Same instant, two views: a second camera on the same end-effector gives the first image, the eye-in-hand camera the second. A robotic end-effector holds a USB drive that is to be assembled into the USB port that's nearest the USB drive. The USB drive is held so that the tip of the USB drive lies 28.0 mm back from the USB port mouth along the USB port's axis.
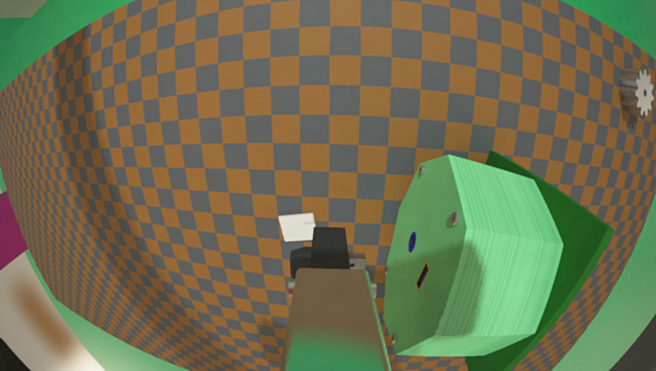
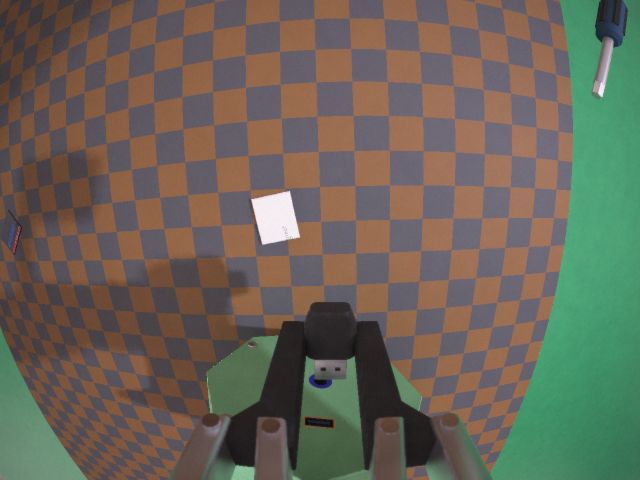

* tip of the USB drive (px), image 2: [330, 375]
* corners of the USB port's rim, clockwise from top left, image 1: [426, 263], [428, 269], [418, 289], [416, 282]
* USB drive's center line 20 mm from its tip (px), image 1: [318, 265]
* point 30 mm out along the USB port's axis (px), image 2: [329, 371]
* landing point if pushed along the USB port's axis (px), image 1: [423, 275]
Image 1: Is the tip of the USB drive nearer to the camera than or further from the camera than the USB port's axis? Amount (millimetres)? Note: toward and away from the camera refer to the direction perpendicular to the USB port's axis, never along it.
1 mm nearer
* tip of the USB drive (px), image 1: [364, 266]
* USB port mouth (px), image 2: [319, 422]
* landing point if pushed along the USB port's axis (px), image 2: [321, 423]
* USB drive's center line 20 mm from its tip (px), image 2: [330, 335]
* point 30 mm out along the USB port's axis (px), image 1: [359, 266]
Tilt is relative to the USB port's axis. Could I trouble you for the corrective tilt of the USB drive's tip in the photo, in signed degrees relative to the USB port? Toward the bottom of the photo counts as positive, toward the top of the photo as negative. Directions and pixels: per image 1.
+10°
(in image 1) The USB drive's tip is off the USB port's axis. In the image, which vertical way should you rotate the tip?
Down
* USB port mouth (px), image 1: [422, 276]
